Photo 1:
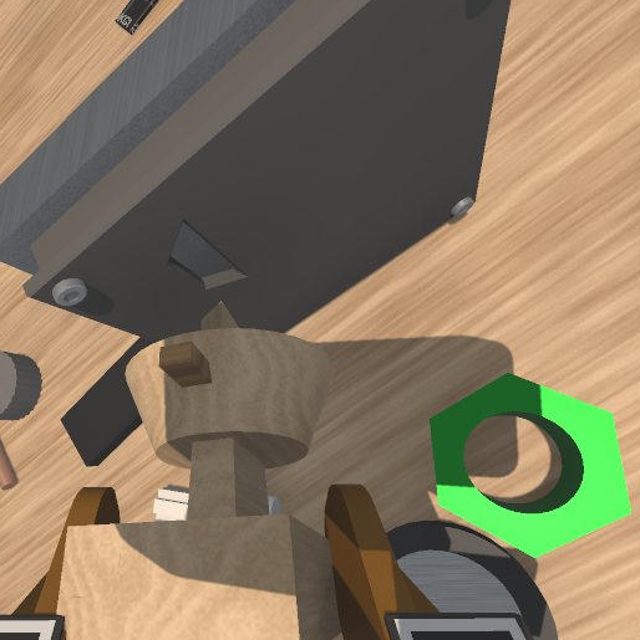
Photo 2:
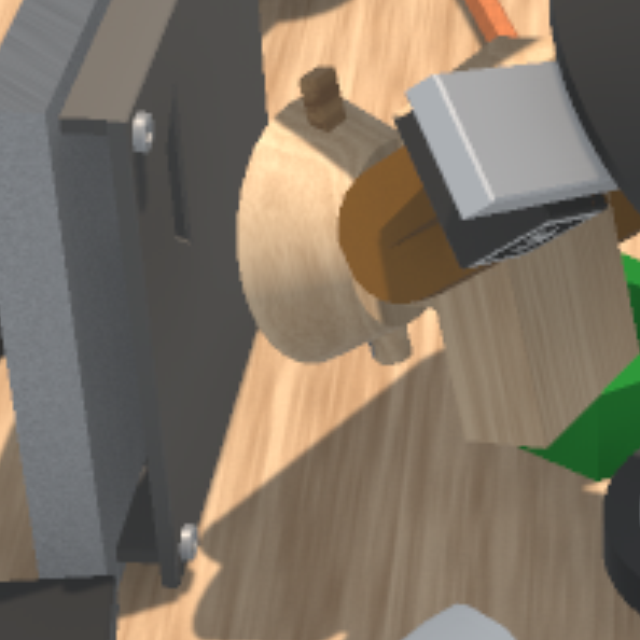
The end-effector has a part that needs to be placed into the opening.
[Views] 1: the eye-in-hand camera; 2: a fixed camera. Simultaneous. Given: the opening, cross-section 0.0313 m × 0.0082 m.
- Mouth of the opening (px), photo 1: (204, 265)
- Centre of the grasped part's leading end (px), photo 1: (227, 333)
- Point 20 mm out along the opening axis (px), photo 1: (246, 335)
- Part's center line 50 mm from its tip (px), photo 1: (235, 581)
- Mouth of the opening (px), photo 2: (177, 178)
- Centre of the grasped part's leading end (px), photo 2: (262, 224)
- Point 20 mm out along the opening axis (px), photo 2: (295, 183)
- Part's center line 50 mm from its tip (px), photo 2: (518, 238)
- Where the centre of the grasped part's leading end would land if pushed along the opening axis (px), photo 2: (174, 220)
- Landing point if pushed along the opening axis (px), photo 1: (199, 284)

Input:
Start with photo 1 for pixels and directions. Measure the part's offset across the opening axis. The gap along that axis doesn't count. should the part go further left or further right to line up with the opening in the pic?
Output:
further right

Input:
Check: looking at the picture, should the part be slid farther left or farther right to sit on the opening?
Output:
Farther right

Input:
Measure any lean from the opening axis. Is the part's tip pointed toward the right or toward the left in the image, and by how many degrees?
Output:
Toward the right, 24.0°

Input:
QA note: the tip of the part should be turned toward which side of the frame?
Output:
Left

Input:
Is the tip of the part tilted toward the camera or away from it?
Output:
away

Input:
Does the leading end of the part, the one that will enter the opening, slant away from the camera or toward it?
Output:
away

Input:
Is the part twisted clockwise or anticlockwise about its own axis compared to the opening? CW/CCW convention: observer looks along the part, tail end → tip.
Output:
Clockwise

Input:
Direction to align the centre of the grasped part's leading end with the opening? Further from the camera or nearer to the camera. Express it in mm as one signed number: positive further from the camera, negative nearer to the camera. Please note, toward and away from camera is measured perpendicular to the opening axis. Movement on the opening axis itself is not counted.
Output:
-6.4

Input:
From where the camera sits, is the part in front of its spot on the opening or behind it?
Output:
behind

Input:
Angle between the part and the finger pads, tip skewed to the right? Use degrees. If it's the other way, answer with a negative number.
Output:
0.0
